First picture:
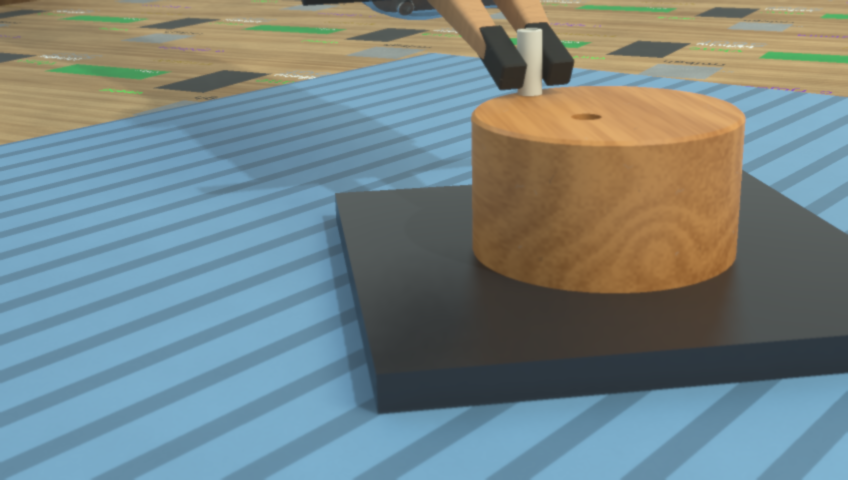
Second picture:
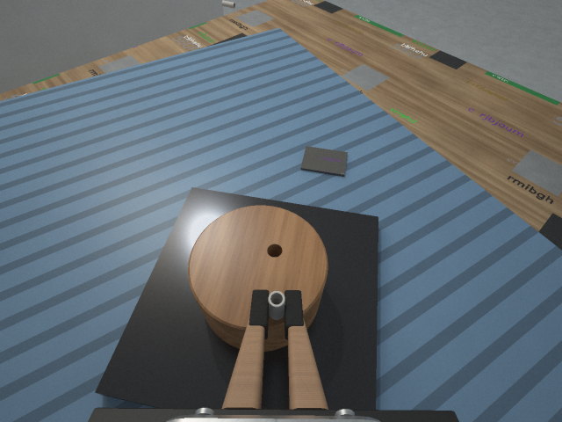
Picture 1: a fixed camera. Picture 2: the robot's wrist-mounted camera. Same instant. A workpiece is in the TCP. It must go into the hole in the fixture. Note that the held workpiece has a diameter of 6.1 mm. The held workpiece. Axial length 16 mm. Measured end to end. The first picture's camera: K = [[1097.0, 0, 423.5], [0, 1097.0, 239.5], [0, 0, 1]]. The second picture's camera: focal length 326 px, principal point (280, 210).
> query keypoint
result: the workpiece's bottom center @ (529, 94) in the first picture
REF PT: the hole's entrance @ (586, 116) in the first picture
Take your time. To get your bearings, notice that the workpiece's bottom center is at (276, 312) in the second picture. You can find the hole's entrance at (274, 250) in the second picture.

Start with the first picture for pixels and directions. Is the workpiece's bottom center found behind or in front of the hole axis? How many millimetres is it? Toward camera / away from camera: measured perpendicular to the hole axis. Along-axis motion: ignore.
25.5 mm behind
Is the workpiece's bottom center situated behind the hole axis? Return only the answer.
yes
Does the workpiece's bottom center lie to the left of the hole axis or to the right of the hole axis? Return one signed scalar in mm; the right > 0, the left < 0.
-13.5
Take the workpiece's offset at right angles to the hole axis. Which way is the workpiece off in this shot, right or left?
It's off to the left.
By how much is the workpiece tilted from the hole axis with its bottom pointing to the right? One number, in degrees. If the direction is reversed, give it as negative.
0.8
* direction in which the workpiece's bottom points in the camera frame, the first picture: [0.03, 0.96, 0.28]
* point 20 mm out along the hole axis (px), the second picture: (274, 225)
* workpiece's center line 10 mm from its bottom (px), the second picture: (276, 304)
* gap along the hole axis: 0.3 mm
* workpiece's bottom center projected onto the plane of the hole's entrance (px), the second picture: (276, 312)
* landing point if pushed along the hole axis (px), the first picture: (529, 95)
